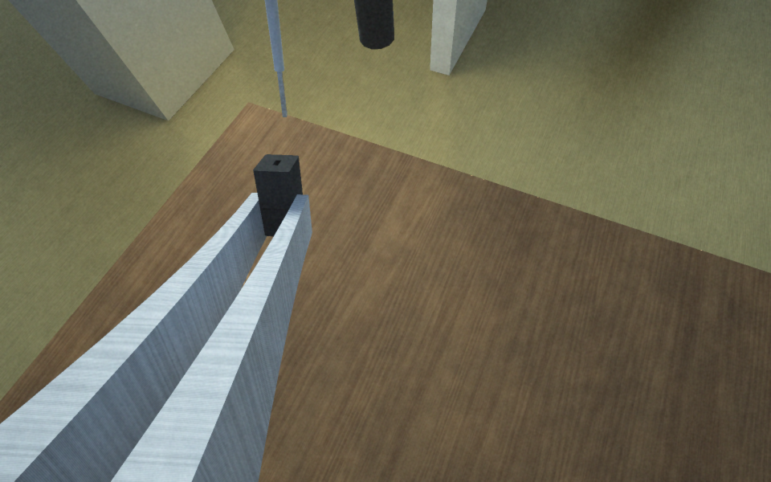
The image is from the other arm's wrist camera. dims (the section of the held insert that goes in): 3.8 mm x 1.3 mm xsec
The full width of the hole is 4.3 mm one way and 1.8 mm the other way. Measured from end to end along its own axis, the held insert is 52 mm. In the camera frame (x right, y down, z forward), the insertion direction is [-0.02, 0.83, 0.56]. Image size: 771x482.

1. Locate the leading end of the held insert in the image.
(285, 115)

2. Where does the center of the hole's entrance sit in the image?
(276, 162)

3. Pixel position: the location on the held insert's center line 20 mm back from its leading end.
(276, 46)

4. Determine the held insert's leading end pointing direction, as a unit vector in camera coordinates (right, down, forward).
[-0.02, 0.83, 0.56]

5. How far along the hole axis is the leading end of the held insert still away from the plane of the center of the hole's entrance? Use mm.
18.3 mm

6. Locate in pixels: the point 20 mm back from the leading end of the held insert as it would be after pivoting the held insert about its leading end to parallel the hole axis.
(276, 46)

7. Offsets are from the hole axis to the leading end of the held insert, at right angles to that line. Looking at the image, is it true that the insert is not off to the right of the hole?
No

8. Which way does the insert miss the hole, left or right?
right

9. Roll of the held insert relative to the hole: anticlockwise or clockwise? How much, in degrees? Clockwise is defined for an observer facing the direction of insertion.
Hard to tell from this view: somewhere between 4° clockwise and 35° anticlockwise. I'd look again from closer, or from another side.

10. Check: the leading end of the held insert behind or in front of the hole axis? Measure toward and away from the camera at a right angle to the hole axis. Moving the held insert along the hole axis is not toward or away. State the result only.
in front

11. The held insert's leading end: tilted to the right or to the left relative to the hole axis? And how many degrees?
0°

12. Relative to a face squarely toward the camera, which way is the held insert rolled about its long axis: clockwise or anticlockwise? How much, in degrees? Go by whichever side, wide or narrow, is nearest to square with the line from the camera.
Can't tell exactly from this view: somewhere between 38° clockwise and 1° anticlockwise. A closer look or another angle would help.
